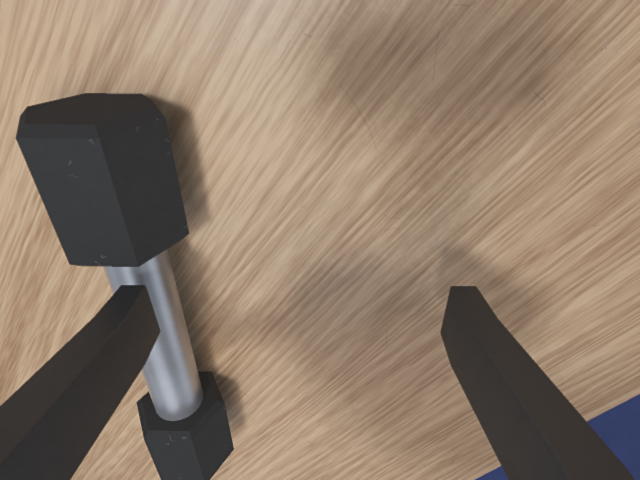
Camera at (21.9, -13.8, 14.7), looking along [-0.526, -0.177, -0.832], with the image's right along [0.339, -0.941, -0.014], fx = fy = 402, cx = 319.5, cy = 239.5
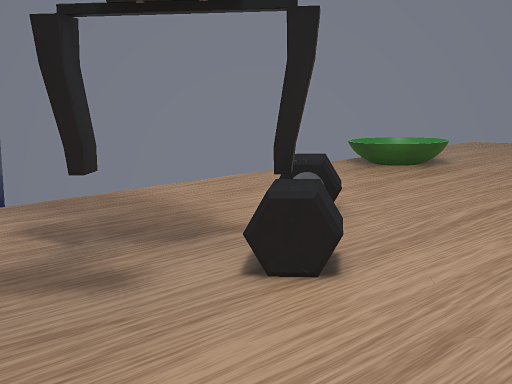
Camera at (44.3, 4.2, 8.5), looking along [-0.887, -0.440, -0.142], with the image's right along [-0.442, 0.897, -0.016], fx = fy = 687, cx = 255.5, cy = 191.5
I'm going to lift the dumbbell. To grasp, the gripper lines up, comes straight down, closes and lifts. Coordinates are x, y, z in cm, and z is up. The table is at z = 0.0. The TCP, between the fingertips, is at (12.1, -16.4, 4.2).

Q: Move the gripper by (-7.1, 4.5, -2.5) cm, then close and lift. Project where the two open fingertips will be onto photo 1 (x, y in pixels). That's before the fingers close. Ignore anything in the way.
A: (60, 350) and (275, 351)

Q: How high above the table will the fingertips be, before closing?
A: 1.7 cm

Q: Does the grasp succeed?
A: Yes

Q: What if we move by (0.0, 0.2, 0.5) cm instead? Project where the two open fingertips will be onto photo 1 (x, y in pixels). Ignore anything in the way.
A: (143, 318) and (444, 320)

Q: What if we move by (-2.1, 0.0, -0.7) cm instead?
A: (153, 333) and (413, 334)

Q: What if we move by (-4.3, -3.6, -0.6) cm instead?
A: (228, 388) and (464, 390)

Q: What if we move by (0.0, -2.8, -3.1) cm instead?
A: (244, 276) and (484, 276)

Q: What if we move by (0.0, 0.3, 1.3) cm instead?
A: (131, 335) and (448, 337)
